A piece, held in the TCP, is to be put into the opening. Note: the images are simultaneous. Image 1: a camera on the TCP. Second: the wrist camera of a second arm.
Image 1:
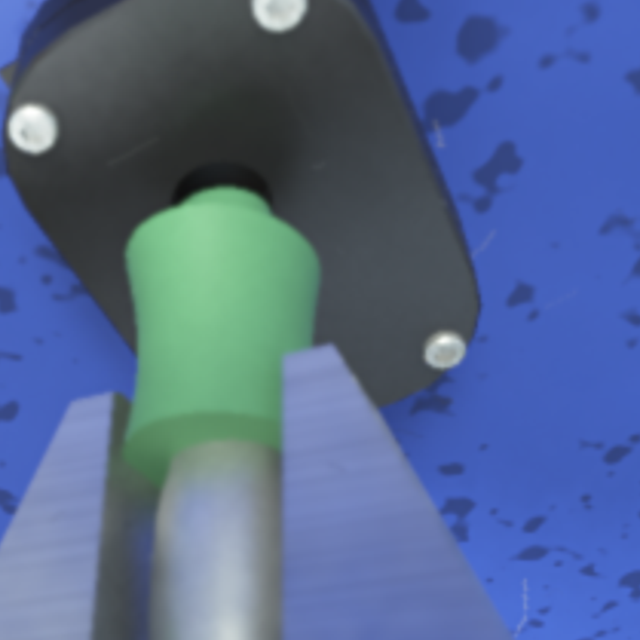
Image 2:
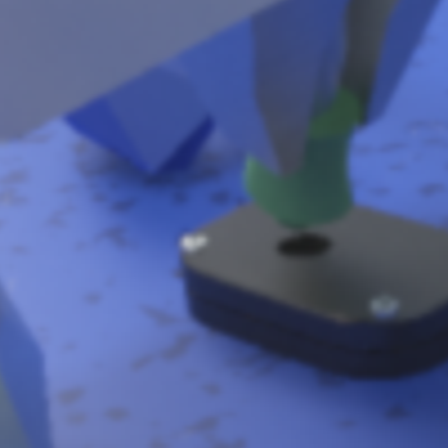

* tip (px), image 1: x=223, y=217
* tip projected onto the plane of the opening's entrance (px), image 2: x=299, y=240
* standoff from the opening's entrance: 4.7 mm
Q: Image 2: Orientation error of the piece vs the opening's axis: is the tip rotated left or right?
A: left
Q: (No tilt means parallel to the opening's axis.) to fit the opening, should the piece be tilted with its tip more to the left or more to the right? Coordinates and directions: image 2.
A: right
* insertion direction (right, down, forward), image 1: [0.01, -0.75, 0.67]
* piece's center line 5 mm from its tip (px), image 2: x=298, y=190
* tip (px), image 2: x=297, y=213
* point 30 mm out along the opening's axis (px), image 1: x=231, y=450
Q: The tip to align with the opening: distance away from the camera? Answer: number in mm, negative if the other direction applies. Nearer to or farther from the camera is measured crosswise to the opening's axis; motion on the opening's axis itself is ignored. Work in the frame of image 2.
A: -2.1
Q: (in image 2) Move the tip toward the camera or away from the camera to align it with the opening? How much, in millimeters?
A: toward, 2.1 mm
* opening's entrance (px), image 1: x=221, y=206
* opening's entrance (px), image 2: x=304, y=245
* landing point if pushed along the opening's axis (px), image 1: x=222, y=185
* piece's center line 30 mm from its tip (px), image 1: x=230, y=550
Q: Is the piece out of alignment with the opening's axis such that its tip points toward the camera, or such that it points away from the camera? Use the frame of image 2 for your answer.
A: away
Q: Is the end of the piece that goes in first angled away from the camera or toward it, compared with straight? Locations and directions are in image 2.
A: away
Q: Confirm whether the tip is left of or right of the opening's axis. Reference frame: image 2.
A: left
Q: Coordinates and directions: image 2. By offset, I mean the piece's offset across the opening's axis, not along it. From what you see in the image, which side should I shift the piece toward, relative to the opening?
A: The right
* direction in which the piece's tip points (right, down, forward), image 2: [-0.17, 0.78, 0.60]
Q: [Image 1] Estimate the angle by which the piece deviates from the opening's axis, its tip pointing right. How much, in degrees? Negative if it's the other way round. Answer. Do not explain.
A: 1.0
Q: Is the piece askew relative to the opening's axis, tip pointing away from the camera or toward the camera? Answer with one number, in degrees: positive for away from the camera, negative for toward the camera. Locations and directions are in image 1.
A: -19.3
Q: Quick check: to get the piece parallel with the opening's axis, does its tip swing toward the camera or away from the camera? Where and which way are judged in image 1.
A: away
